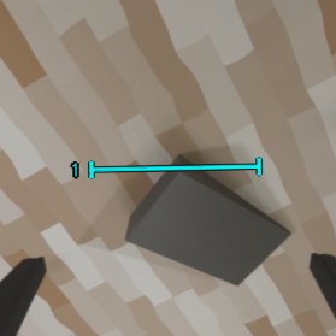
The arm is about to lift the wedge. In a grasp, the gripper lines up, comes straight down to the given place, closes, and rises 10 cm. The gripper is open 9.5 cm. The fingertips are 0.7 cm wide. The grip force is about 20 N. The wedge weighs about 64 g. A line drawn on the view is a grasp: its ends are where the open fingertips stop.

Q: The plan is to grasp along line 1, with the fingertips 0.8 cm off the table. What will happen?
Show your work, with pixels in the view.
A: Open fingertips: (91, 169) and (259, 166)
Way in: clear.
The fingers overlap it by 1.9 cm from their tips.
They meet a corner or a slope.
That's too steep for friction to hold.
Answer: It slips out as the fingers close.
